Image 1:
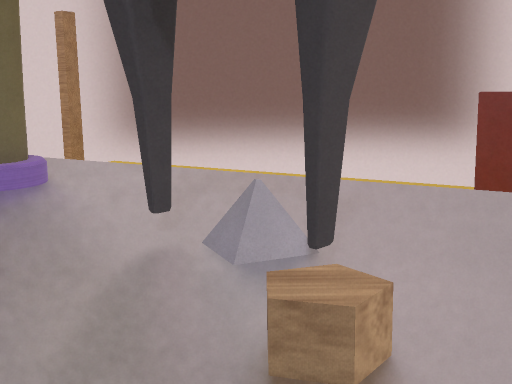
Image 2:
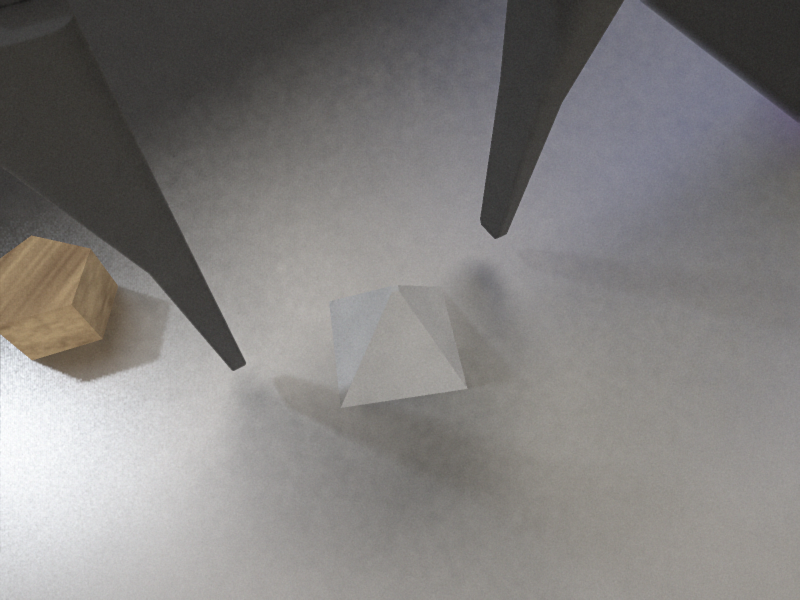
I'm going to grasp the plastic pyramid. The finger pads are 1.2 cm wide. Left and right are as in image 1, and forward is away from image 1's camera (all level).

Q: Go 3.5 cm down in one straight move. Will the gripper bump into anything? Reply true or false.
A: true
